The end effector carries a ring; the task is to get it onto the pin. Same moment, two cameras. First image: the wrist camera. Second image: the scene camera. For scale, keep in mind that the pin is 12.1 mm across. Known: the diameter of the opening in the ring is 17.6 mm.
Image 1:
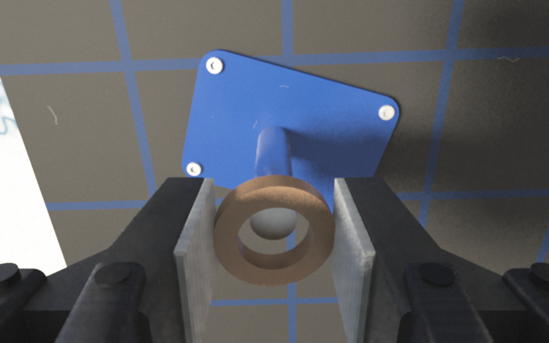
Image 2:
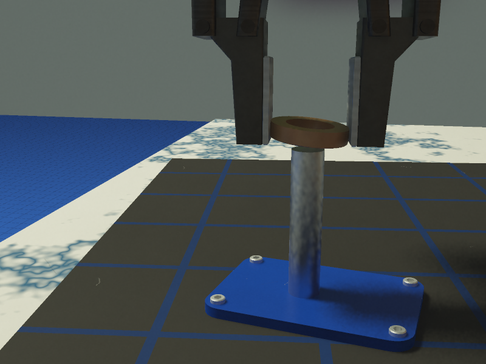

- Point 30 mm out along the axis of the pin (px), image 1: [272, 313]
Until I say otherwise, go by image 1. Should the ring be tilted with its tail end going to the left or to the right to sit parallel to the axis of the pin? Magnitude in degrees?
Left, 6°
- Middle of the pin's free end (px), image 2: [308, 149]
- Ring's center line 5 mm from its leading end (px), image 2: [309, 125]
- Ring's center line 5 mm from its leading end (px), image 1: [275, 238]
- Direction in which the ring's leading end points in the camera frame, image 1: [-0.10, -0.46, 0.88]
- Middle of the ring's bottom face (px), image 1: [273, 225]
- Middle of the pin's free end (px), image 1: [273, 220]
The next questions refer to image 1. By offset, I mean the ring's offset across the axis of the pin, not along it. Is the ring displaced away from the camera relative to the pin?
No
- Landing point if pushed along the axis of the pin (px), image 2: [307, 148]
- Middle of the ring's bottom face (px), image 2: [308, 139]
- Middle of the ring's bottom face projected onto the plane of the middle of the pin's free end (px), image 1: [273, 217]
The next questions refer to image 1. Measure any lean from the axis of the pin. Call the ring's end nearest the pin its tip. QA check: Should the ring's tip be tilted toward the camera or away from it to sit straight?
The tip should be tilted 2° away from the camera.
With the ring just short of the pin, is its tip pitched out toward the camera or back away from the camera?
Out toward the camera
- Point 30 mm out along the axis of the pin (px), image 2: [310, 64]
